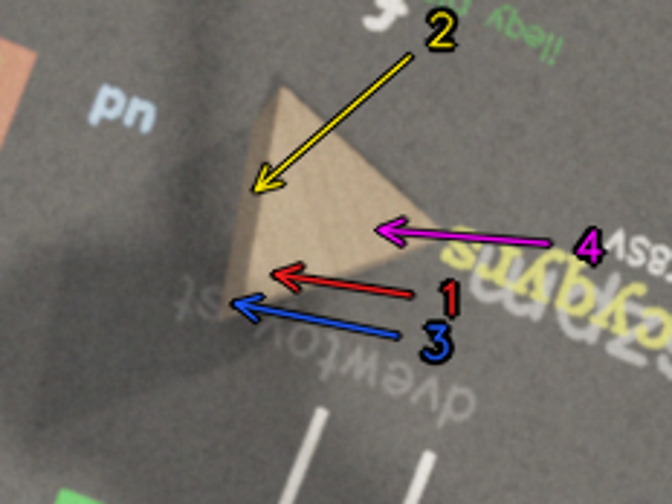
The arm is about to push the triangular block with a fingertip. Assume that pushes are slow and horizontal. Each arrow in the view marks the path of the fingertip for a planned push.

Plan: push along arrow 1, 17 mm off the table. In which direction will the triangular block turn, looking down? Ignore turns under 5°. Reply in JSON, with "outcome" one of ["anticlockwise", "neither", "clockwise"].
{"outcome": "clockwise"}
